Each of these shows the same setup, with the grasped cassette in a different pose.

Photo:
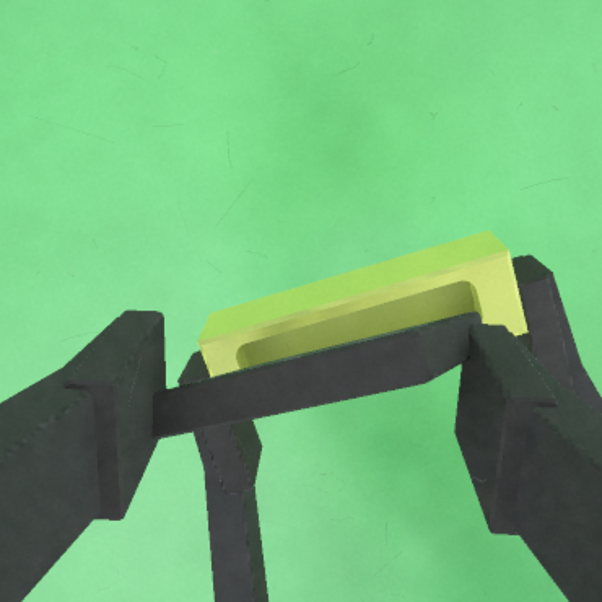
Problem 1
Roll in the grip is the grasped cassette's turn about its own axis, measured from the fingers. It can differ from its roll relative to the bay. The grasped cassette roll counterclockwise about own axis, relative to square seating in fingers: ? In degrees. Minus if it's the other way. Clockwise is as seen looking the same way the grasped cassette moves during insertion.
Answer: 18
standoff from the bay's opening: 13.0 mm

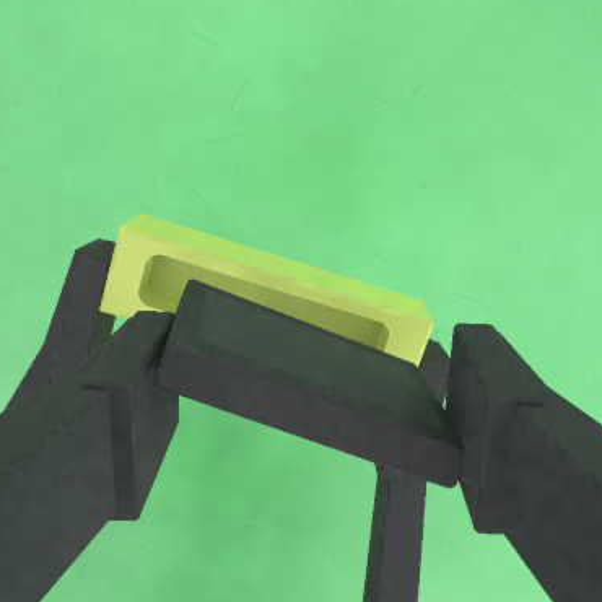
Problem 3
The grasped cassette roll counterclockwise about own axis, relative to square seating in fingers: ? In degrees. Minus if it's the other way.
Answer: -21
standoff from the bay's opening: 10.7 mm

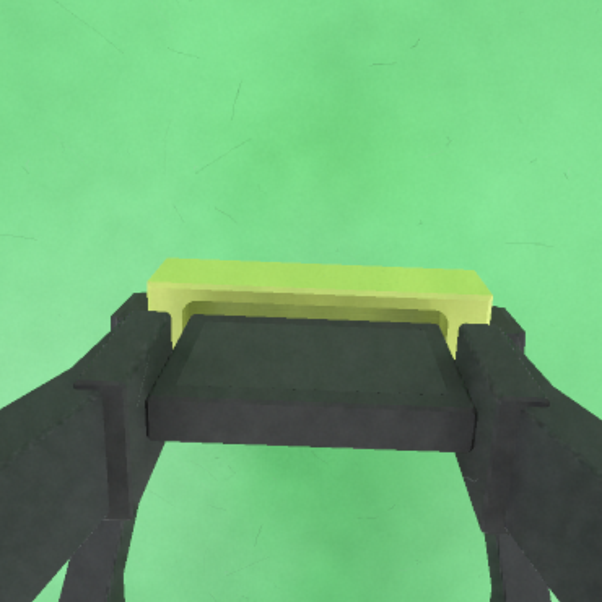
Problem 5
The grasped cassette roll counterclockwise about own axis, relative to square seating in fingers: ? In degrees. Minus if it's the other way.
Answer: 0
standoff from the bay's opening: 2.0 mm

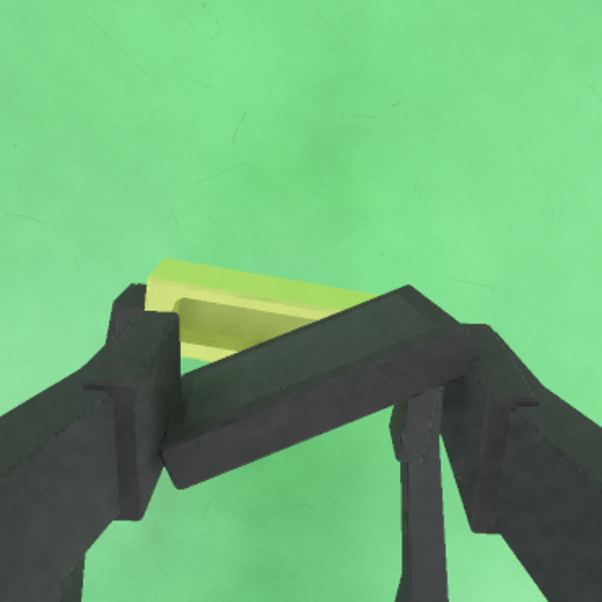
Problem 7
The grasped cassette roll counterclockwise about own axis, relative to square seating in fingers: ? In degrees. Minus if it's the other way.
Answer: 23
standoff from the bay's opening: 33.4 mm

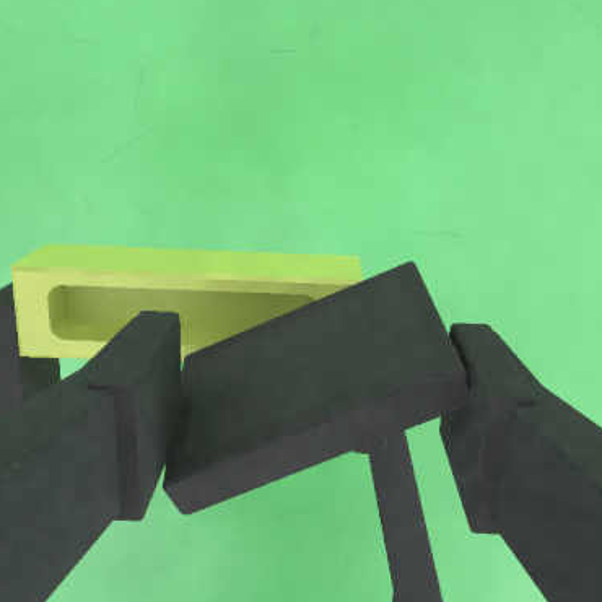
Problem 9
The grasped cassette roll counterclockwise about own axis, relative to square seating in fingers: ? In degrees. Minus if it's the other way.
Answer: 26
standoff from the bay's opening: 1.0 mm

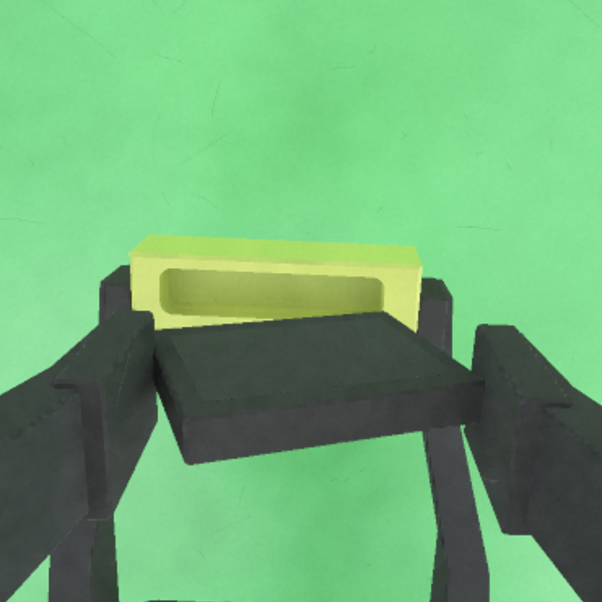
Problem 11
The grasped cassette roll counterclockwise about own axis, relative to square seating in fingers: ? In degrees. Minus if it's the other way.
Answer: 0
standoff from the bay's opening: 32.2 mm

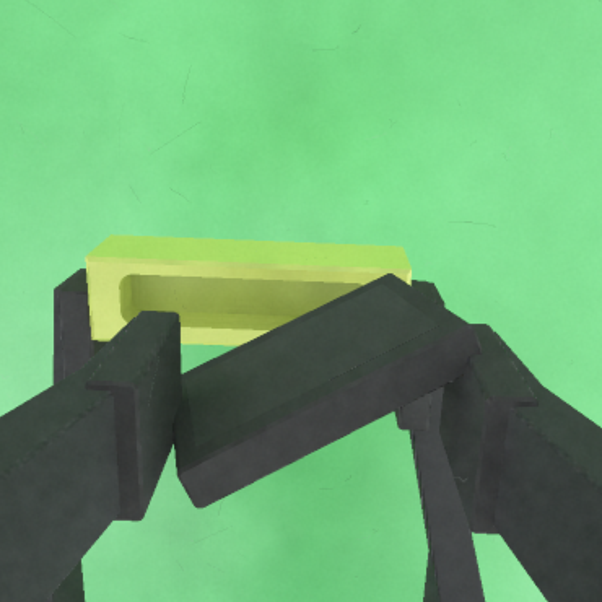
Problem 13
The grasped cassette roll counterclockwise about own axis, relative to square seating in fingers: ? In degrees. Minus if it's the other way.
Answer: 26
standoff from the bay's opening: 13.6 mm
